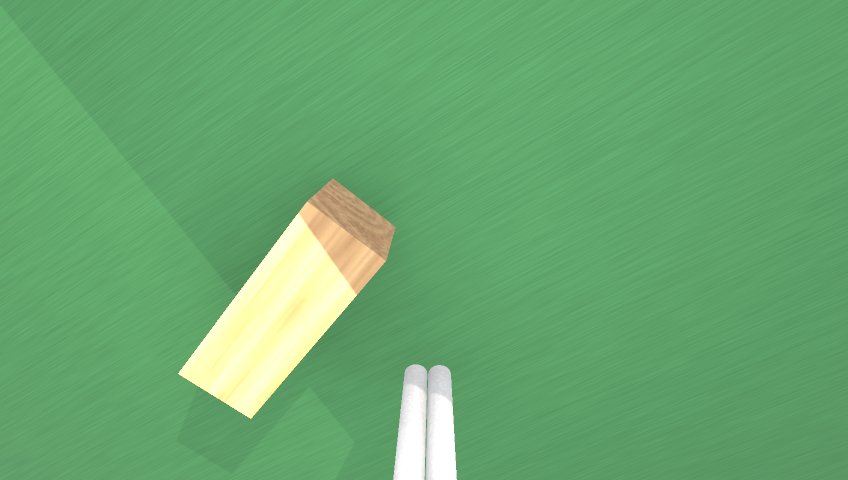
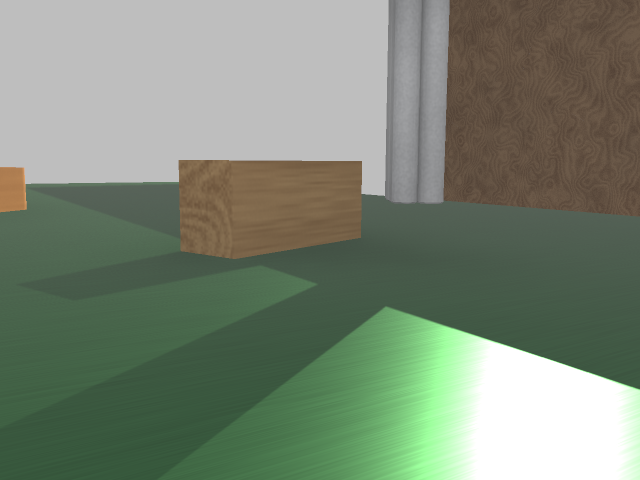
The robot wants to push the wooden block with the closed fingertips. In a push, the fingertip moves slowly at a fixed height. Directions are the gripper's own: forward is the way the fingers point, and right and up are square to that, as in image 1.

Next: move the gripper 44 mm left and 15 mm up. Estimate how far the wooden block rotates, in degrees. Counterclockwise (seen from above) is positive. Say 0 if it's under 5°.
-31
